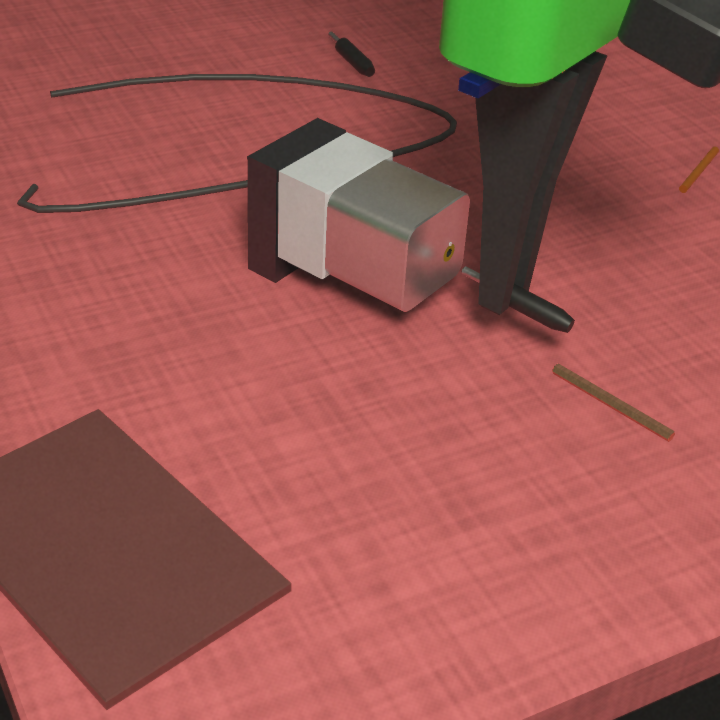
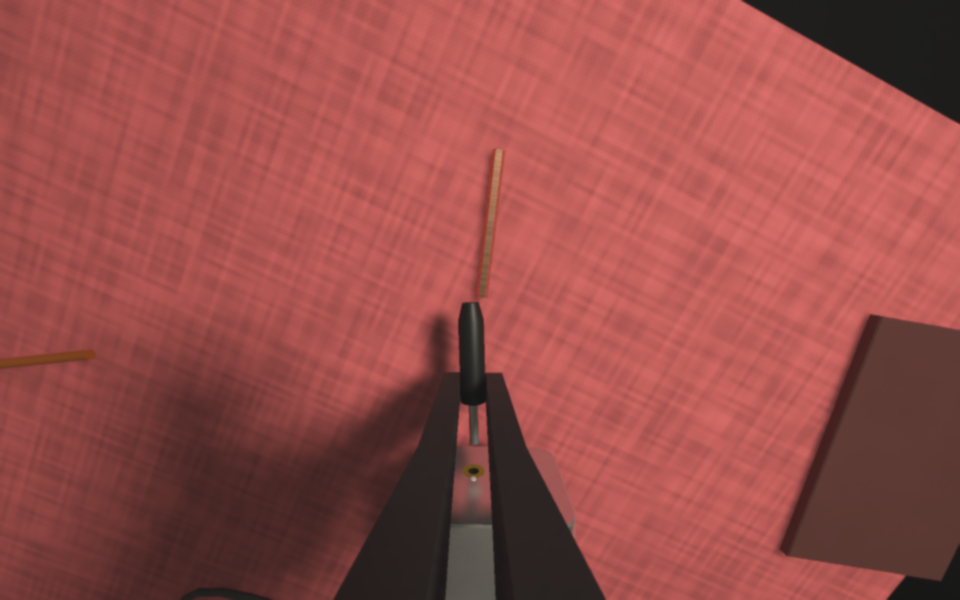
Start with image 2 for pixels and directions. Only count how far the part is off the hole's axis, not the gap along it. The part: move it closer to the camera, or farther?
Closer
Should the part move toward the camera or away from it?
toward
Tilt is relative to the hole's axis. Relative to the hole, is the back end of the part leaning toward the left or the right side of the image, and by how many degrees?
Toward the left side, 2.6 degrees
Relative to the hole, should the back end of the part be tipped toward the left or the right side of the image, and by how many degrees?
Toward the right side, 2.6 degrees
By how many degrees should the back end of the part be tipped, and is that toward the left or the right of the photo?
2.6°, toward the right.
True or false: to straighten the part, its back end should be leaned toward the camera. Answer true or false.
true
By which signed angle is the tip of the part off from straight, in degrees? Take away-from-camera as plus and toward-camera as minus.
-4.9°
